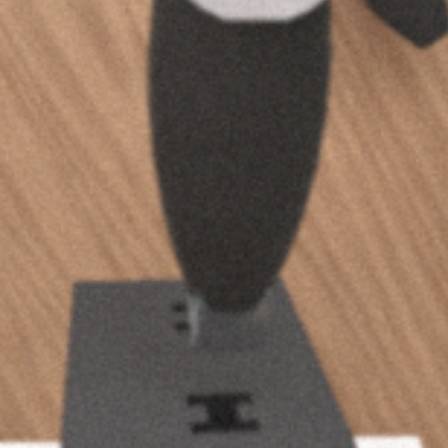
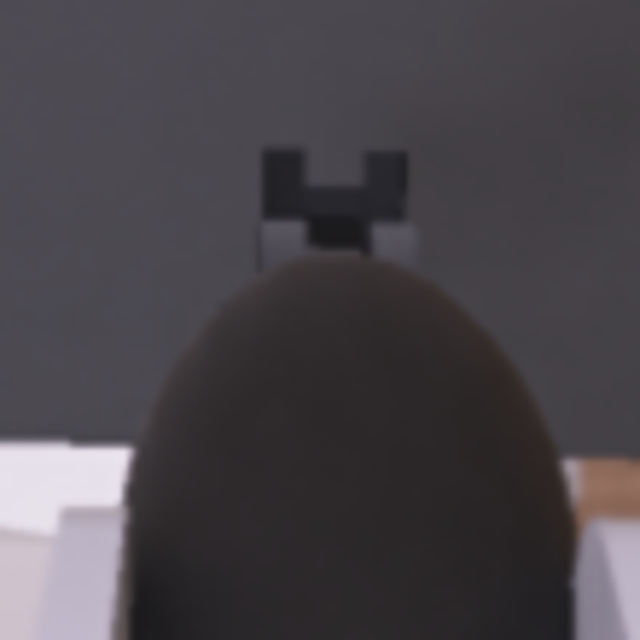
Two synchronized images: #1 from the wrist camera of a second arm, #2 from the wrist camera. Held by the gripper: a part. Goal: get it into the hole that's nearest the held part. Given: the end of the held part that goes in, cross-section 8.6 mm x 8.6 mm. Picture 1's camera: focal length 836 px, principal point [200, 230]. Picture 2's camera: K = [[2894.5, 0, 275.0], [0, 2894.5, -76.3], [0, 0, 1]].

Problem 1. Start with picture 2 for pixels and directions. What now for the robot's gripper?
It's lined up and straight, so slide it straight in.
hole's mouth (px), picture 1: [222, 412]
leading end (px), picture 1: [225, 335]
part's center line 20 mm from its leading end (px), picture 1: [232, 185]
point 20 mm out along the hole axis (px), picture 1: [228, 274]
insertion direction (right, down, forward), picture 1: [-0.03, 0.92, 0.38]
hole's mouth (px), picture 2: [332, 217]
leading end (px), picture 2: [336, 290]
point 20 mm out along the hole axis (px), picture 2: [339, 349]
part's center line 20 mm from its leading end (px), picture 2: [342, 442]
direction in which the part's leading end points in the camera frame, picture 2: [0.01, -0.26, 0.96]
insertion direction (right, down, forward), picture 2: [0.00, -0.26, 0.96]
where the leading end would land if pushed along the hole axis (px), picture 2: [332, 217]
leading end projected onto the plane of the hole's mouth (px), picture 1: [222, 412]

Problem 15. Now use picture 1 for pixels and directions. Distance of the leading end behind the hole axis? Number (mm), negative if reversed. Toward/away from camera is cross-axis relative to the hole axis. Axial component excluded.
0.0

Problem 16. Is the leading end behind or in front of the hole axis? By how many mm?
0.0 mm
